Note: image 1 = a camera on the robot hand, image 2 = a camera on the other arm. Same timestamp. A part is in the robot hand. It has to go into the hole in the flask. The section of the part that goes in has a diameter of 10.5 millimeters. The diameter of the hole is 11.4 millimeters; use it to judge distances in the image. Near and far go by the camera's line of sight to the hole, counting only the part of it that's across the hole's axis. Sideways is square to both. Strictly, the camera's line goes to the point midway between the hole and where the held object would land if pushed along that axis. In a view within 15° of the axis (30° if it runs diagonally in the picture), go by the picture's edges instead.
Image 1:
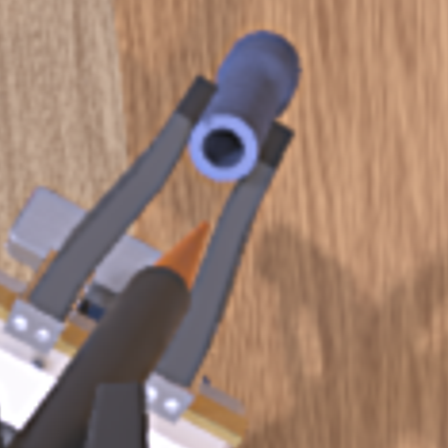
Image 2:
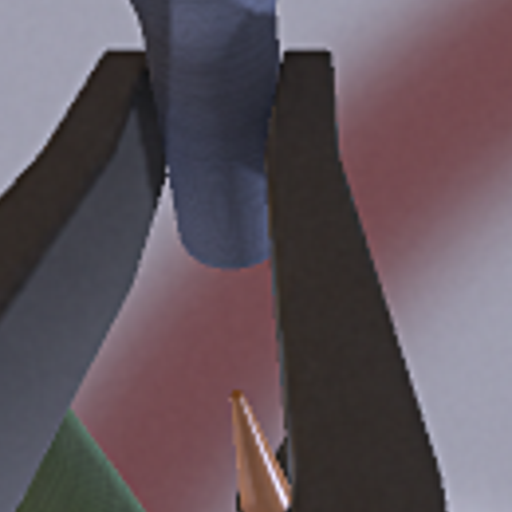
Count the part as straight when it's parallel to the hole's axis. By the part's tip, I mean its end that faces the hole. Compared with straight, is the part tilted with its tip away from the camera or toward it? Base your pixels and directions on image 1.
It's tilted with its tip away from the camera.

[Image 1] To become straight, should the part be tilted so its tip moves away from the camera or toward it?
It should be tilted so its tip moves toward the camera.
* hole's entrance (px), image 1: x=223, y=148
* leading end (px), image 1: x=205, y=225
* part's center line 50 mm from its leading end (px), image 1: x=147, y=314
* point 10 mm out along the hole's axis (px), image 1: x=216, y=161
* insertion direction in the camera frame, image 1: [0.15, -0.50, 0.85]
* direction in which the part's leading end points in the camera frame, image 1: [0.19, -0.45, 0.87]
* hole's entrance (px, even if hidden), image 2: x=236, y=223
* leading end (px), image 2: x=236, y=394
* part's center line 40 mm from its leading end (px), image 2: x=265, y=497
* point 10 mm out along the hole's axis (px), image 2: x=241, y=264
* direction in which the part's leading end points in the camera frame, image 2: [-0.06, -0.74, -0.67]
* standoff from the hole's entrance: 48 mm
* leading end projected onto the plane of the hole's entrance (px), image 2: x=209, y=218
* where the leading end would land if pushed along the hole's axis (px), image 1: x=239, y=153

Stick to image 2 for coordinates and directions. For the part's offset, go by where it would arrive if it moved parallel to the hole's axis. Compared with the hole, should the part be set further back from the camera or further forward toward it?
Further forward

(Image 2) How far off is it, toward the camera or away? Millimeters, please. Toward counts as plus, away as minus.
-2 mm
